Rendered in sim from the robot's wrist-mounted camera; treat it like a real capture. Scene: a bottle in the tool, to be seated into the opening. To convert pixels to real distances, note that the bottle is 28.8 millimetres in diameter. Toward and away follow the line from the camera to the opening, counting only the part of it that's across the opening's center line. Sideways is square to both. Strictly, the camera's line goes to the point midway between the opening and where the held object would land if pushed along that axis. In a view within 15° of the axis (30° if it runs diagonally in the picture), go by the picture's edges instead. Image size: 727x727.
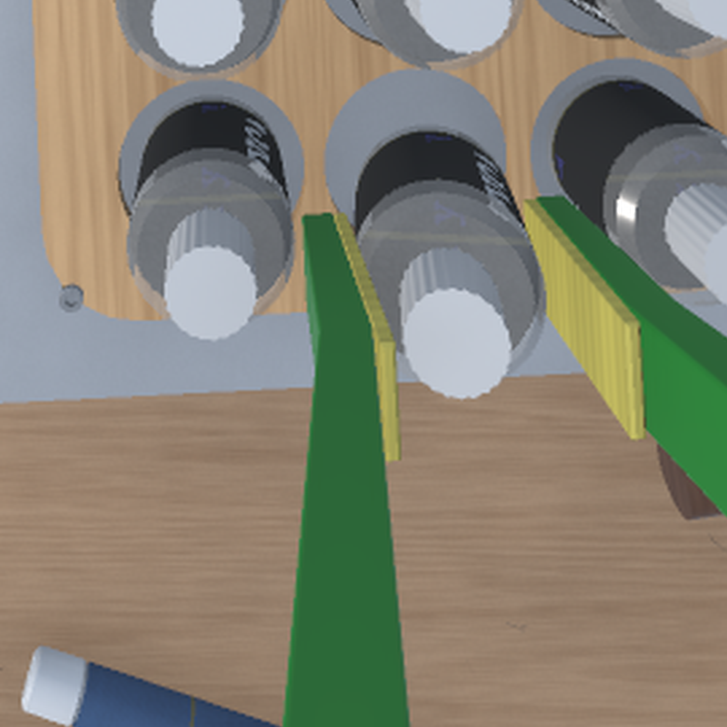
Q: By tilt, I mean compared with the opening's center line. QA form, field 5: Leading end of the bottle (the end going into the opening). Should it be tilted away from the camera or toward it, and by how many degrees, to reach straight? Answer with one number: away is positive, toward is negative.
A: -7°
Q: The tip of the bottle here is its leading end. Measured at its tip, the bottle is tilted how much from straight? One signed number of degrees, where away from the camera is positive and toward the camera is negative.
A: +7°
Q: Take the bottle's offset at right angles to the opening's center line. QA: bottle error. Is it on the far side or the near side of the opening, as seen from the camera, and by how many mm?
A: Far side, 2.1 mm
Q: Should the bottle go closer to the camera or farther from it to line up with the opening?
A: Closer
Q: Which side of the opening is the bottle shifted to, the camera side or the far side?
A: The far side, 2.1 mm.
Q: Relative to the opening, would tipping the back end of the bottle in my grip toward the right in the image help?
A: Yes
